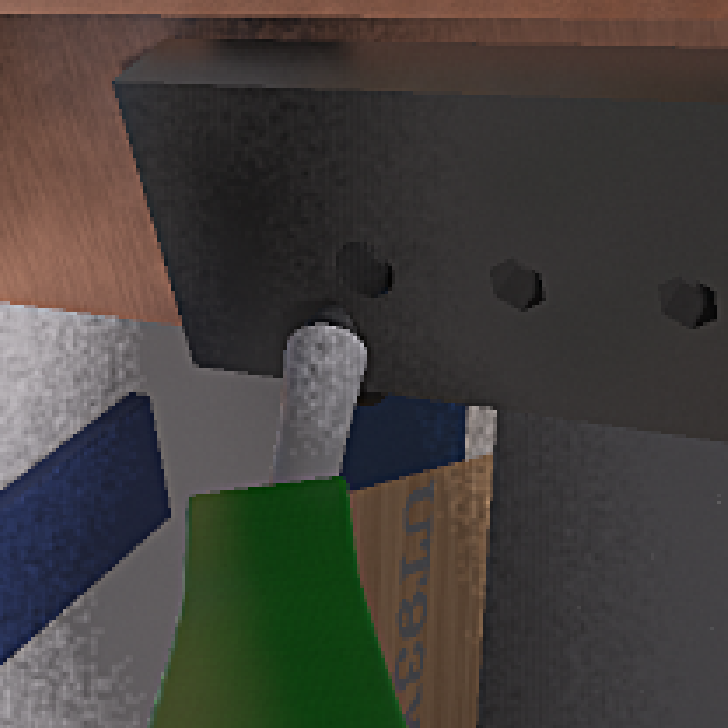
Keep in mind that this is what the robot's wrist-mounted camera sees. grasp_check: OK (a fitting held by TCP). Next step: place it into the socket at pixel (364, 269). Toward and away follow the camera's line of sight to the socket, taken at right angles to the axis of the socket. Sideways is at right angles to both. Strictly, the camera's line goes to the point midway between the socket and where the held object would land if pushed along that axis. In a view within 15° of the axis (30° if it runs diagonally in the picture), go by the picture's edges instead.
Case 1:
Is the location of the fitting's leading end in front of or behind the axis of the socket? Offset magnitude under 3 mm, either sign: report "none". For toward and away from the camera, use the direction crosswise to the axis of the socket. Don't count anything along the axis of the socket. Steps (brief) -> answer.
Tip at (334, 313), socket at (364, 269)
Gap along the axis ≈ 1.2 mm
Pushed straight in, it lands at (339, 307)
Its miss has a component of 45.4 px away from the viewer
Scale that way ≈ 6.5 px/mm
Offset = 45.4 / 6.5 = 7.0 mm
Answer: Behind

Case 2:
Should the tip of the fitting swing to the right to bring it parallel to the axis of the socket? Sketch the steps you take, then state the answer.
Tip at (334, 313)
20 mm back along its center line: (308, 452)
If it were straight, that would be at (242, 419)
The difference has a component of 71.7 px to the right
At about 9.83 px/mm, that's 71.7 / 9.83 = 7.3 mm
Its tail end leans asin(7.3 / 20) = 21° that way, so its tip points to the left
Answer: Yes

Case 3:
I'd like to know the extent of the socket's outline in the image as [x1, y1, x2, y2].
[335, 241, 393, 296]

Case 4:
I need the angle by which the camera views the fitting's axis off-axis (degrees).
46

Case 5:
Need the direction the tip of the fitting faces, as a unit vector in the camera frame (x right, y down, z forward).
[0.17, -0.67, 0.72]
